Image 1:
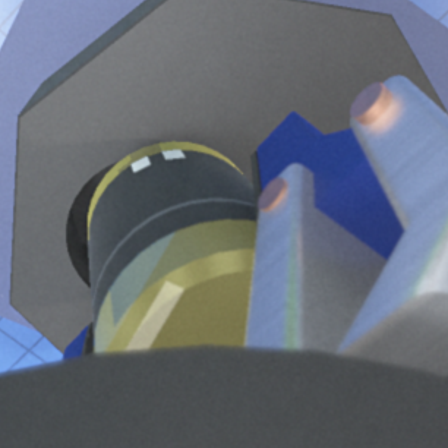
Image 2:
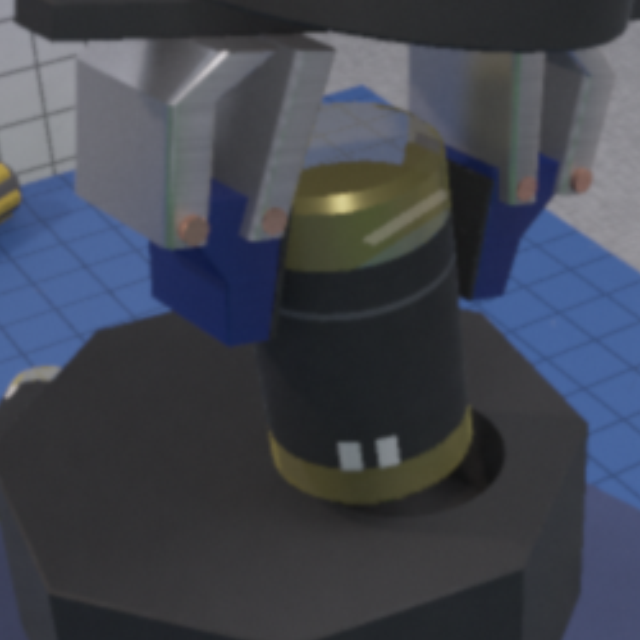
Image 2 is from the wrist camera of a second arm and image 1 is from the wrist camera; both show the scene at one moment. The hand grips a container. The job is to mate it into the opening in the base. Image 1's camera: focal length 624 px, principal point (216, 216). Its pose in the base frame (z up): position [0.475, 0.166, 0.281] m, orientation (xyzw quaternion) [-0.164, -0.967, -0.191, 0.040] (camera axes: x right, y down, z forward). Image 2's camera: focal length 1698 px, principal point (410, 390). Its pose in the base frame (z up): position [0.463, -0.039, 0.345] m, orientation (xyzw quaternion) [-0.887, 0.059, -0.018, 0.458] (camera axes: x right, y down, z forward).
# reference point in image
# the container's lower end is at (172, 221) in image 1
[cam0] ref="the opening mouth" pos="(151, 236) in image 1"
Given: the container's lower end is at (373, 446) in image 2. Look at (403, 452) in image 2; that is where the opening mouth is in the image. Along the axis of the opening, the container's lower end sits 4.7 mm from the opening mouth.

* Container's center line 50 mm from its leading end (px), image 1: (220, 333)
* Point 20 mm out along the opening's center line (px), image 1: (155, 273)
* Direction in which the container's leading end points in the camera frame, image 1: [-0.21, -0.33, 0.92]
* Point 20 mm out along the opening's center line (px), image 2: (401, 367)
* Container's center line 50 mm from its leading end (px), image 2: (341, 218)
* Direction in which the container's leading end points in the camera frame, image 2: [0.10, 0.81, 0.58]
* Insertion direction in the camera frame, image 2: [0.02, 0.81, 0.58]
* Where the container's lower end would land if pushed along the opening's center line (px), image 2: (374, 466)
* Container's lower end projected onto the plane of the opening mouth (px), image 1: (171, 214)
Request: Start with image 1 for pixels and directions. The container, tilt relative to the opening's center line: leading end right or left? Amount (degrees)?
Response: Left, 4.2 deg
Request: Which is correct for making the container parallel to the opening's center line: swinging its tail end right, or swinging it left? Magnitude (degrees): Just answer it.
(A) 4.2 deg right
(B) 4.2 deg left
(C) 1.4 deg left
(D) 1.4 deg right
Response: B
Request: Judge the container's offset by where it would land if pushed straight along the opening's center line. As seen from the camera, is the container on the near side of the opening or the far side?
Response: near
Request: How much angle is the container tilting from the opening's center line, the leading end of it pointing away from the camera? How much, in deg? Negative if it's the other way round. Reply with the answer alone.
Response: 0.6
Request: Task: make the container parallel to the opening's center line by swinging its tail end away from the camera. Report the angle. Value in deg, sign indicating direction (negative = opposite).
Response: 0.6
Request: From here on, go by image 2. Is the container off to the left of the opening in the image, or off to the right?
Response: It's off to the left.
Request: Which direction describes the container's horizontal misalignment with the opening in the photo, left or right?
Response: Left
